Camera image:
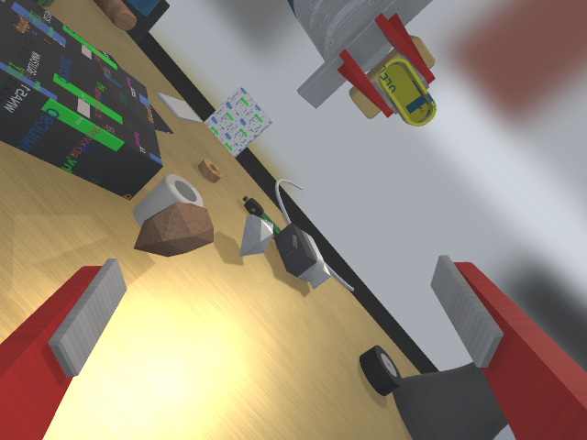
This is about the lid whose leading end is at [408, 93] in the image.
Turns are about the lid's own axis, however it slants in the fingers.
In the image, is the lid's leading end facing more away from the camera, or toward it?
toward

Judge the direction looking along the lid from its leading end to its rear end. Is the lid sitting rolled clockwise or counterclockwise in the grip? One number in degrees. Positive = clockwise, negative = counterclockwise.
4

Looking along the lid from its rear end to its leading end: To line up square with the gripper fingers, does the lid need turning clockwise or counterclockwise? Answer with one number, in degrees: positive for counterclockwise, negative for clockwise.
-4
